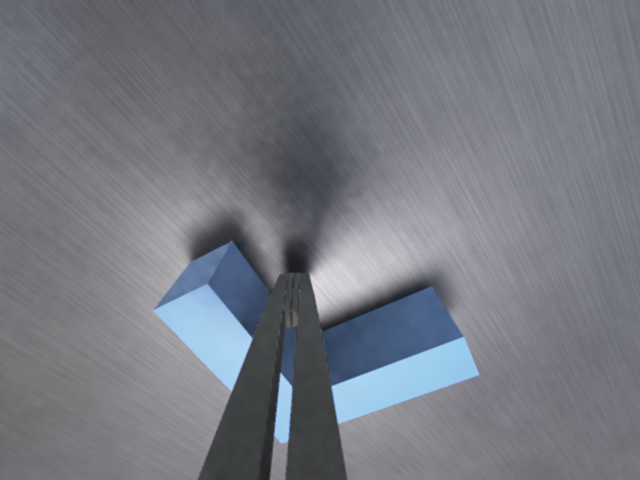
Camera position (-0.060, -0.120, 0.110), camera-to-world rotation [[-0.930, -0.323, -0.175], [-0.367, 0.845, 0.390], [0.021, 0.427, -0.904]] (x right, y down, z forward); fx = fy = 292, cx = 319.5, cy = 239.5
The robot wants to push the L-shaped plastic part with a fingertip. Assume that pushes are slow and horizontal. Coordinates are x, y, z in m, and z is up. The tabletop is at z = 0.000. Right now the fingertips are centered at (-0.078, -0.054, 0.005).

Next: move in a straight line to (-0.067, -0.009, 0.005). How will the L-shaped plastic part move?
It slides, and turns counterclockwise by about 40° (seen from above).
